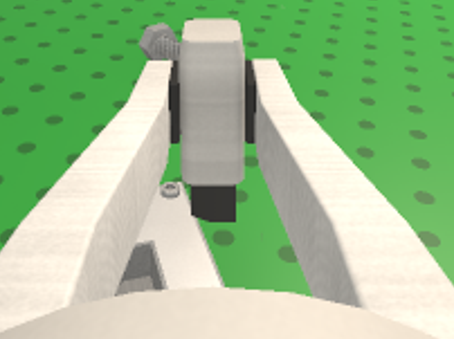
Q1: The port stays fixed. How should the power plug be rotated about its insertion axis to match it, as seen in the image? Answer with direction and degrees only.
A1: counterclockwise 18 degrees
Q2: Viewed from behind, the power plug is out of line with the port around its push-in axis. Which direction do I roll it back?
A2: Counterclockwise
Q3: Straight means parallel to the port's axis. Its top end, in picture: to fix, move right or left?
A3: right
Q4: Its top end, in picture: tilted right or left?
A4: left
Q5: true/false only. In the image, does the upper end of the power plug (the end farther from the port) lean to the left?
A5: true
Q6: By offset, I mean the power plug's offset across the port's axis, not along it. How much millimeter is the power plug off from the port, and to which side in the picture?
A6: 21 mm to the right
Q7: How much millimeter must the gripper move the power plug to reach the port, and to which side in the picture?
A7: 21 mm to the left
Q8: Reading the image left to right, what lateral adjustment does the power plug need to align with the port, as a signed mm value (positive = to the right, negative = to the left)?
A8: -21 mm
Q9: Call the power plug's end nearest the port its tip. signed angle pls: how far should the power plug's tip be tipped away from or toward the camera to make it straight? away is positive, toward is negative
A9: +6°
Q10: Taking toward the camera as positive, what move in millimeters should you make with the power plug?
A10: 20 mm
